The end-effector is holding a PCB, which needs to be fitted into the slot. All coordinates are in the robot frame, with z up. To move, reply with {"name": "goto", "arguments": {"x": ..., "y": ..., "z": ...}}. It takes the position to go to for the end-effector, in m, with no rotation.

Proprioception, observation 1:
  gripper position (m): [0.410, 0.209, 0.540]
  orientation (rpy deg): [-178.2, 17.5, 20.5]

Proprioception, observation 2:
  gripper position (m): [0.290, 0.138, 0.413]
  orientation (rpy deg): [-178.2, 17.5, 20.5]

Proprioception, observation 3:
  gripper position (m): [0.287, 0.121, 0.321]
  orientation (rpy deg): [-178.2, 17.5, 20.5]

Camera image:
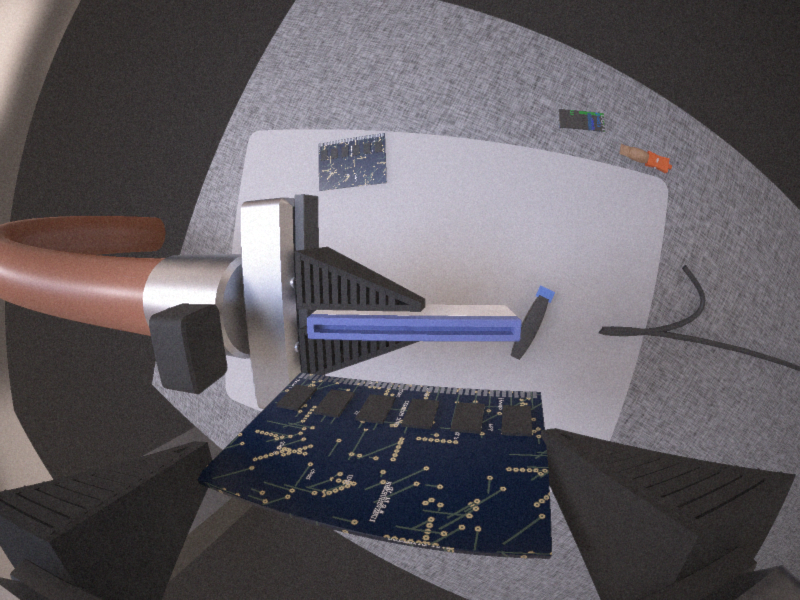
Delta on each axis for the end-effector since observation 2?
[-0.003, -0.017, -0.092]
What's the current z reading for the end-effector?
0.321 m
